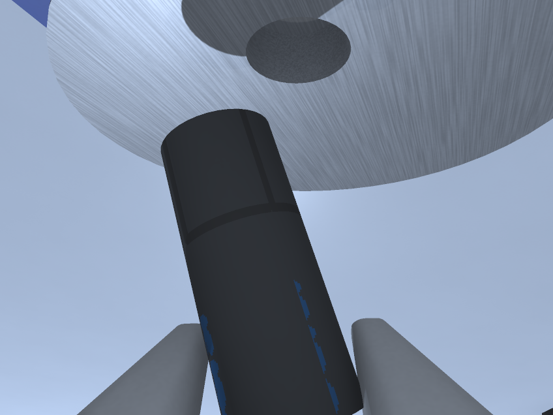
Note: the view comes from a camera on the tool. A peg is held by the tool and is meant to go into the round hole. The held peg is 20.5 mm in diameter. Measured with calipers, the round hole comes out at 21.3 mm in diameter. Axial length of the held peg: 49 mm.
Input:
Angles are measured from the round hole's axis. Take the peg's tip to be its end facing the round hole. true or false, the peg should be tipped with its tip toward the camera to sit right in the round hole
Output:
true
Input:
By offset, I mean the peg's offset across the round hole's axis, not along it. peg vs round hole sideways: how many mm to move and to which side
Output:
15.8 mm, right
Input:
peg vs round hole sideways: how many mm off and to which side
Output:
15.8 mm, left
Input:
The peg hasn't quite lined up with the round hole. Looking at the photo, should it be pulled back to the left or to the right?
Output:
It should be pulled back to the right.
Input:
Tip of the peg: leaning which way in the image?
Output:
Left
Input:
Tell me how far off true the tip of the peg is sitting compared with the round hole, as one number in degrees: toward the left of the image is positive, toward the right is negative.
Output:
16.4°
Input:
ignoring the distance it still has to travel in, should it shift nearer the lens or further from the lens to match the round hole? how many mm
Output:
nearer the lens, 1.4 mm
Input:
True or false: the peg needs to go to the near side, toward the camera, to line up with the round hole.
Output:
True
